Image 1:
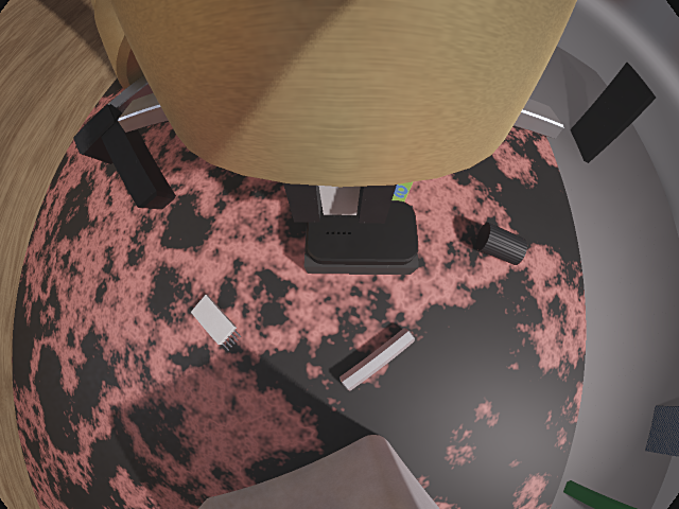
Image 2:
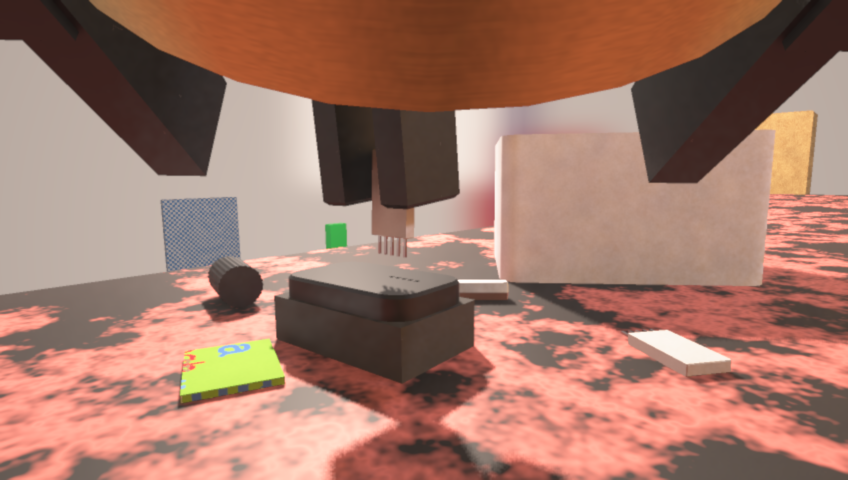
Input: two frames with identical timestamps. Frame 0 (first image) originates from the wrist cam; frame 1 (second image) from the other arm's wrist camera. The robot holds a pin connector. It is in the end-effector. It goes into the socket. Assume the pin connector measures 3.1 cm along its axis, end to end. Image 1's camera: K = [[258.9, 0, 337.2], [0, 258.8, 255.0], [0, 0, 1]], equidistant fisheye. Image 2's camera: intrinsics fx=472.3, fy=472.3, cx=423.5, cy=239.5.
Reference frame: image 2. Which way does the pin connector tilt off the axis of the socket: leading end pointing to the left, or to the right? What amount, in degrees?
2° left
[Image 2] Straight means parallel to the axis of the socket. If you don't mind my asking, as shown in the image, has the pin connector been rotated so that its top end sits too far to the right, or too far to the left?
Its top end sits 2° too far to the right.
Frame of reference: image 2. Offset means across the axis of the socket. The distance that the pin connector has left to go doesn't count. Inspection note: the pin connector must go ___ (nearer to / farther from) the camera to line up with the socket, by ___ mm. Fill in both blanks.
Farther from, 3 mm
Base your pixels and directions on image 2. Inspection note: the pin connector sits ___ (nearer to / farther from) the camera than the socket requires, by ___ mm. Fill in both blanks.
Nearer to, 3 mm
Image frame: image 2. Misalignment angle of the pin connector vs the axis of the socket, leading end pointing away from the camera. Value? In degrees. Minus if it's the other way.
-1
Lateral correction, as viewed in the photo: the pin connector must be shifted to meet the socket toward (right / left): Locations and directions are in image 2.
Right
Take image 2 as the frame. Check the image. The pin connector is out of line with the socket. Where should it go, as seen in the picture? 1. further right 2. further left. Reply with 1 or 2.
1
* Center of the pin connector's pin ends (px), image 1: (340, 216)
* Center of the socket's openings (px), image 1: (338, 232)
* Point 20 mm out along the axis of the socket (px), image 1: (338, 213)
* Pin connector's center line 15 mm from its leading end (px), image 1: (339, 201)
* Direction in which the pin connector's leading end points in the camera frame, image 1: [0.01, 0.26, 0.97]
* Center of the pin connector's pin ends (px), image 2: (391, 255)
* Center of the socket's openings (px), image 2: (404, 278)
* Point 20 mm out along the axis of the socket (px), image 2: (402, 213)
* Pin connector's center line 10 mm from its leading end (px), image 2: (392, 221)
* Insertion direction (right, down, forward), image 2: [0.01, 0.99, 0.14]
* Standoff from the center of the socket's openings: 8 mm
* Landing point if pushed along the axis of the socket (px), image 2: (392, 281)
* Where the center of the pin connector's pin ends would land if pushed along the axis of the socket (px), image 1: (340, 223)
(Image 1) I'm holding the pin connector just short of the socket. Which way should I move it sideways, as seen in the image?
Left.
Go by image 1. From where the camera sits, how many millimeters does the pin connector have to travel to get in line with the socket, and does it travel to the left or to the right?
1 mm, to the left
